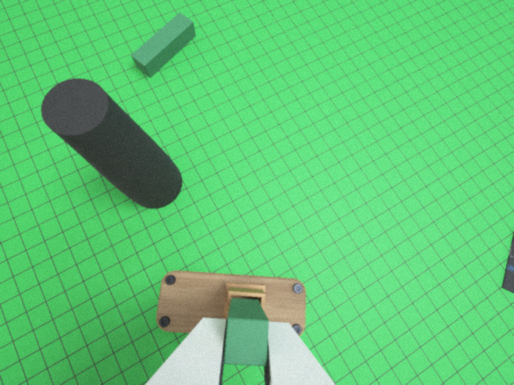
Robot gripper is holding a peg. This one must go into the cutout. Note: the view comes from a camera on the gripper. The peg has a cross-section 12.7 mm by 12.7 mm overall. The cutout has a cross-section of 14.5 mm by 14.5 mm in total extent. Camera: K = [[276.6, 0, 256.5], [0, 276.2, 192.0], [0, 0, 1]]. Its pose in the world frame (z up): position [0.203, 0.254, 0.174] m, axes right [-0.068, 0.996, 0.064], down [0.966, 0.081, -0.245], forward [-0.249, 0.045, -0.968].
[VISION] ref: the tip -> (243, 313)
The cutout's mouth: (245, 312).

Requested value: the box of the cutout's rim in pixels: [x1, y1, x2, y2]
[228, 295, 261, 329]
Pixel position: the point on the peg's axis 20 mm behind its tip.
(244, 322)
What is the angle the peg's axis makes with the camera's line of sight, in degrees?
10
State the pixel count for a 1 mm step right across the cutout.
2.1
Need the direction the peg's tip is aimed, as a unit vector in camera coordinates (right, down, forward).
[-0.07, 0.24, 0.97]
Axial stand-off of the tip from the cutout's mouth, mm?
Unclear when looking along the axis: about 0 to 14 mm. A side view would settle it.
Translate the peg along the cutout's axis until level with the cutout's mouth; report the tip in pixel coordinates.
(243, 312)
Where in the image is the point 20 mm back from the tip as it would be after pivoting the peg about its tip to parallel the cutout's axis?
(244, 322)
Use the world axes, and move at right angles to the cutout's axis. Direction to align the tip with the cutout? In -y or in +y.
+y
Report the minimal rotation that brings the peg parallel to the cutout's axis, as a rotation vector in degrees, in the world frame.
[0, 0, 0]
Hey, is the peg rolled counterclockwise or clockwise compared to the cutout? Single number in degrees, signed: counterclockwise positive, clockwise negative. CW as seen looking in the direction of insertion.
0
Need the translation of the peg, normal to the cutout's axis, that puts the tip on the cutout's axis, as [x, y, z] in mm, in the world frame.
[0.0, 0.8, 0.0]
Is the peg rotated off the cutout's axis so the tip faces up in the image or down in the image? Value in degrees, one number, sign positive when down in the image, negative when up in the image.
0
